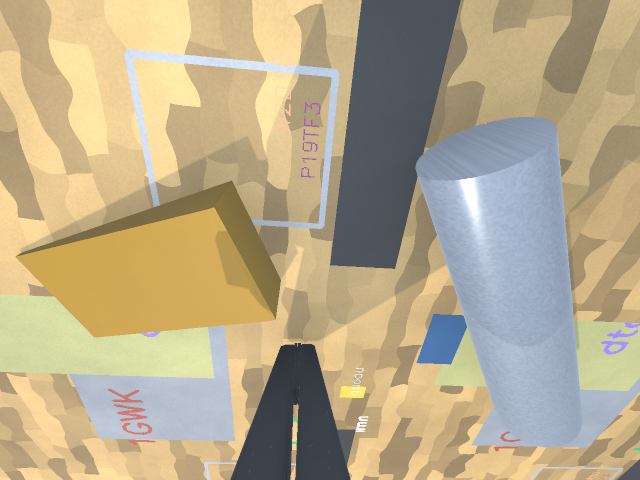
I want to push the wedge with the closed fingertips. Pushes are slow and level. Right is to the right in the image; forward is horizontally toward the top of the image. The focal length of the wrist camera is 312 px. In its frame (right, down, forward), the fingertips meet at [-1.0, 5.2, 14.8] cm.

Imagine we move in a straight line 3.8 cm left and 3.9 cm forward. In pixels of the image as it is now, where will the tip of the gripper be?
[201, 285]

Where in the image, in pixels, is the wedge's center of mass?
[174, 270]

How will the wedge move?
It slides along with almost no turn.

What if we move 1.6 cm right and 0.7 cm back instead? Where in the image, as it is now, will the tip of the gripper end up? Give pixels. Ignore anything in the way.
[331, 359]
